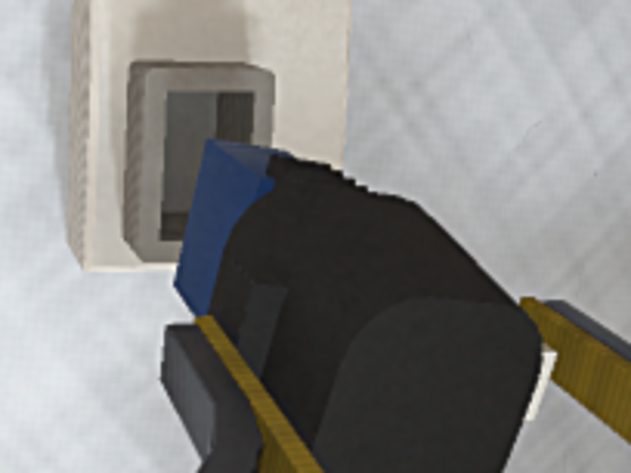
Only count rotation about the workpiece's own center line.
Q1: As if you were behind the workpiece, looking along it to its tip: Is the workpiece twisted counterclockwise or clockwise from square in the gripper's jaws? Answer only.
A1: clockwise
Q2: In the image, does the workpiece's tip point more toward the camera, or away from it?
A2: away
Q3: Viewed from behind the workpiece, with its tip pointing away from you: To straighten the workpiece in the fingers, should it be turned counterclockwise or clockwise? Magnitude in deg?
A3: counterclockwise, 9 degrees
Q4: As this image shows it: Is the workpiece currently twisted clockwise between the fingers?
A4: yes
